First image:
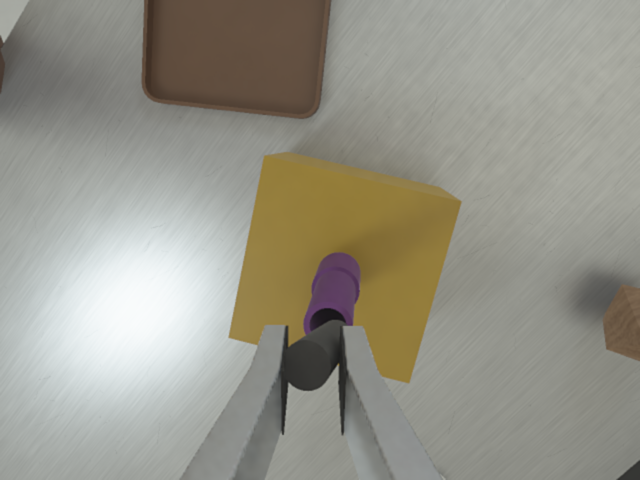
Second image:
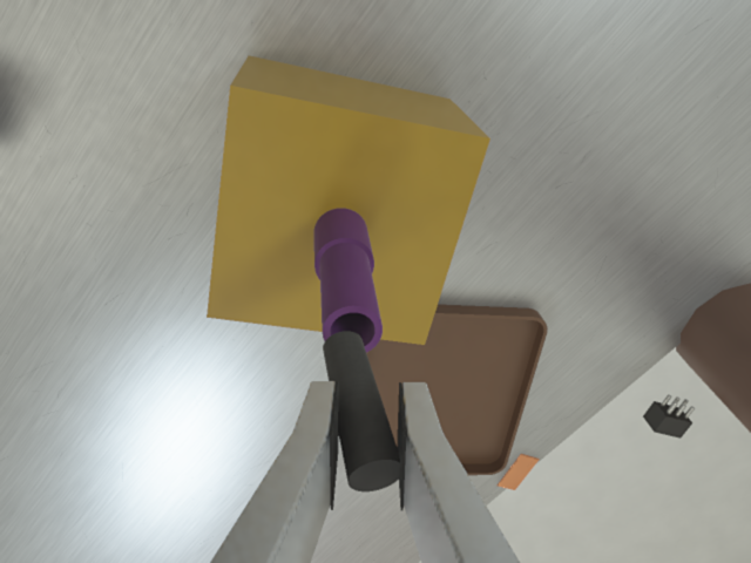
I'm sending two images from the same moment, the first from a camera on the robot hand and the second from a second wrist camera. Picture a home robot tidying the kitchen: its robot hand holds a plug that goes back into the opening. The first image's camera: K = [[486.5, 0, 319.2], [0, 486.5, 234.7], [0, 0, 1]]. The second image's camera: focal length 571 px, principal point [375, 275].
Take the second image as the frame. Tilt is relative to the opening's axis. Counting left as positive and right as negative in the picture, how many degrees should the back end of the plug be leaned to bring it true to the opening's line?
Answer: 7°
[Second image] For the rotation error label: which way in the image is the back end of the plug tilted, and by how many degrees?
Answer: Right, 7°
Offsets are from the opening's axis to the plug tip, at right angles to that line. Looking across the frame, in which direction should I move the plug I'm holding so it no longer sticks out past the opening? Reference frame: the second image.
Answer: To the right.
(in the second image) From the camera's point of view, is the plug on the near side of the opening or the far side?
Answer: The near side.
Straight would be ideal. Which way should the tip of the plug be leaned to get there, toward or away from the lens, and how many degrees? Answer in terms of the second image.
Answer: Away from the lens, 12°
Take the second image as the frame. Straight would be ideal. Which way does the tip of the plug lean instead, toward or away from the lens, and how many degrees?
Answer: Toward the lens, 12°
